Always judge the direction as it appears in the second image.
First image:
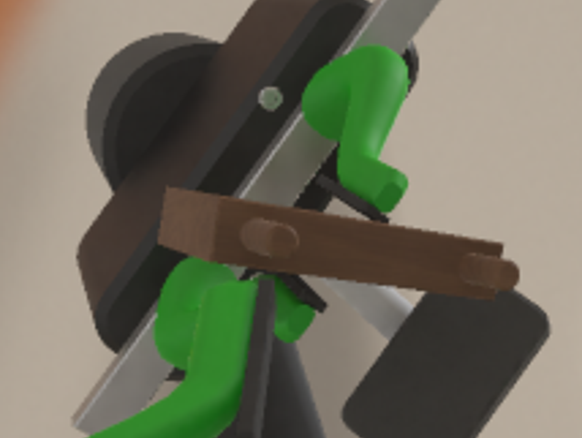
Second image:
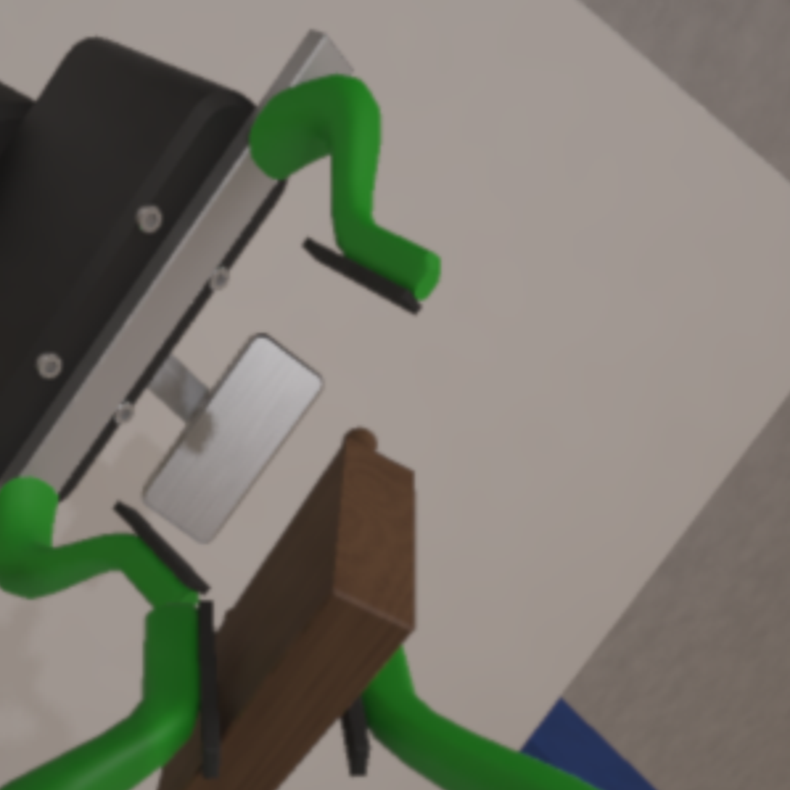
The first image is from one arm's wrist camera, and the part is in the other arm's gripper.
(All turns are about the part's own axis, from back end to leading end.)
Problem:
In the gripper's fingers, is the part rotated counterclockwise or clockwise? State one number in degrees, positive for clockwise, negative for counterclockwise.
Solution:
25
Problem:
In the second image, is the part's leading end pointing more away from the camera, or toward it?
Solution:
away
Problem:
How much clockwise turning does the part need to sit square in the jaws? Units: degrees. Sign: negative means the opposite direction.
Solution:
-25
